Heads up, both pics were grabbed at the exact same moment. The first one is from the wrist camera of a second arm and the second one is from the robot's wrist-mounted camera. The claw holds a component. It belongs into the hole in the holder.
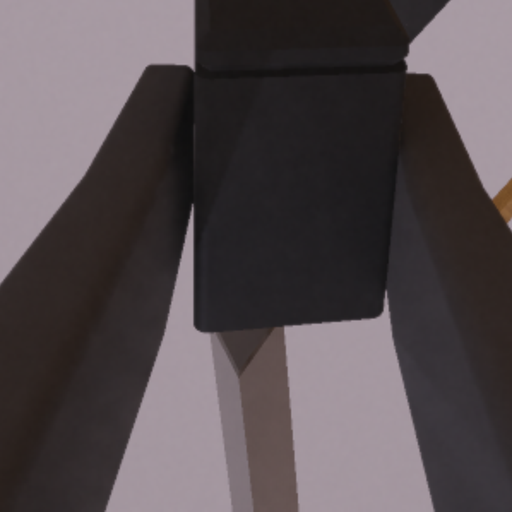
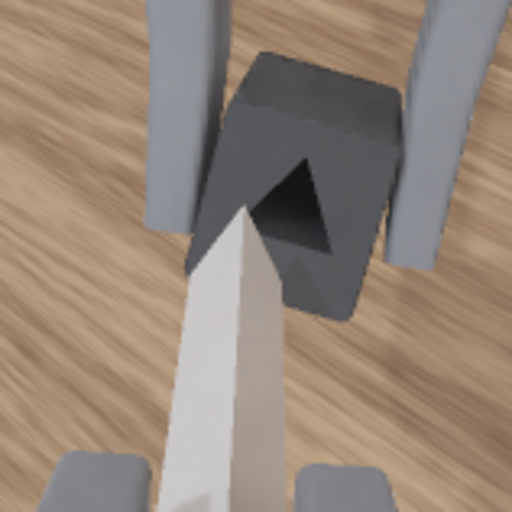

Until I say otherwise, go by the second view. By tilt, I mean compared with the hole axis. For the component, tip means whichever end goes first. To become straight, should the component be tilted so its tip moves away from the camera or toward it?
It should be tilted so its tip moves away from the camera.

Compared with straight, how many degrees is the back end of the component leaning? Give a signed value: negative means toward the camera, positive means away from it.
+2°

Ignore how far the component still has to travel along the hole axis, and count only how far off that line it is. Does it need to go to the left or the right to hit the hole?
right

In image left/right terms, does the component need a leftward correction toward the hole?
No

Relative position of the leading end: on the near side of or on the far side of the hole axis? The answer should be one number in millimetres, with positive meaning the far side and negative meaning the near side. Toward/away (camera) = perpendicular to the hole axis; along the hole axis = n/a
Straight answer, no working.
+2.1

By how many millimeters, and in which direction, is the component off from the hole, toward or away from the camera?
2.1 mm away from the camera

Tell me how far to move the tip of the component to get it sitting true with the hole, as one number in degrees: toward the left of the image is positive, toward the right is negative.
-6°

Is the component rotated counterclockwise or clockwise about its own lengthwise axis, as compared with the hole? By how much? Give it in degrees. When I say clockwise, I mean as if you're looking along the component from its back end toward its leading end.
9° counterclockwise
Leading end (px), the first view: (243, 334)
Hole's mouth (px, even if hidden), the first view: (280, 250)
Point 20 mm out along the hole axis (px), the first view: (275, 359)
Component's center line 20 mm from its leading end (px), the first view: (253, 427)
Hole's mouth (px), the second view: (290, 213)
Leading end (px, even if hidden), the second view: (239, 253)
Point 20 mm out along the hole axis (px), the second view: (278, 258)
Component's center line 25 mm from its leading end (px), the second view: (234, 336)
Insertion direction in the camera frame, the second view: [0.07, -0.23, 0.97]
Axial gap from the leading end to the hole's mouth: 16.8 mm
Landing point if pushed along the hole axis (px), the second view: (252, 216)
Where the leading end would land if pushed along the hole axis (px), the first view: (245, 242)

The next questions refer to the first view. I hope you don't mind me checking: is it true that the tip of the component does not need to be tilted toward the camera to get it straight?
Yes

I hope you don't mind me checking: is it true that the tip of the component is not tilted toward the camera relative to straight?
No
